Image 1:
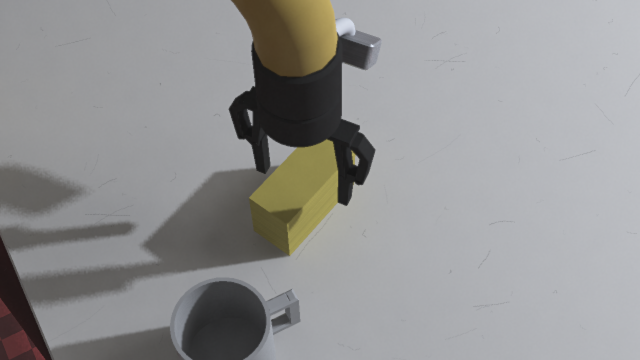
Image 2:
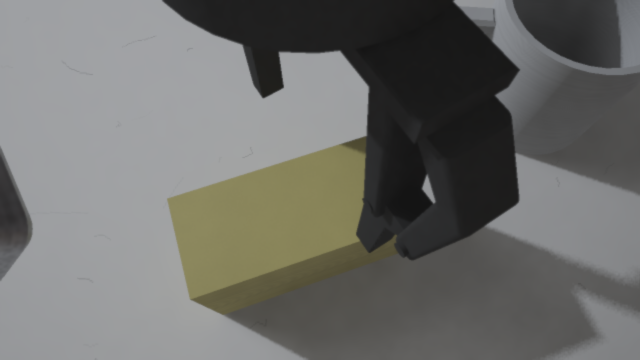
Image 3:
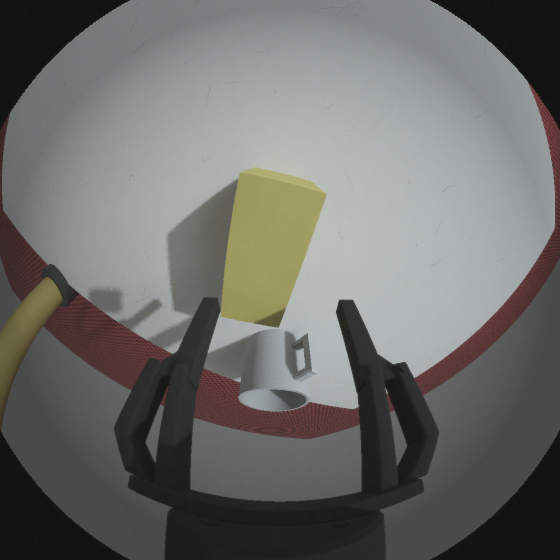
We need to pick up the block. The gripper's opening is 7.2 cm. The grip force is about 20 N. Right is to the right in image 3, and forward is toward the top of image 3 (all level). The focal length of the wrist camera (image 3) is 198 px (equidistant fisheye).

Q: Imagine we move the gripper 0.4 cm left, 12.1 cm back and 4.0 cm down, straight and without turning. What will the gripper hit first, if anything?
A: The mug

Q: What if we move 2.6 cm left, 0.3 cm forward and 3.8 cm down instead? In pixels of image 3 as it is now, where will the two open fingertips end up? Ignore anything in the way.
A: [199, 267] and [292, 268]

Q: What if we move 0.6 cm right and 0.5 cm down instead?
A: [230, 299] and [344, 300]

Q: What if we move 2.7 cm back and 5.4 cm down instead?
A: [239, 286] and [318, 288]

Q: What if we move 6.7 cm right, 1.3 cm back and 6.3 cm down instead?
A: [313, 268] and [383, 270]

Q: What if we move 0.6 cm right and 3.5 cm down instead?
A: [238, 273] and [334, 274]

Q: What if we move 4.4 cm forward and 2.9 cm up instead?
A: [180, 269] and [373, 272]

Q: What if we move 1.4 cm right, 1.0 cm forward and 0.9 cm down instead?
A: [241, 282] and [356, 284]
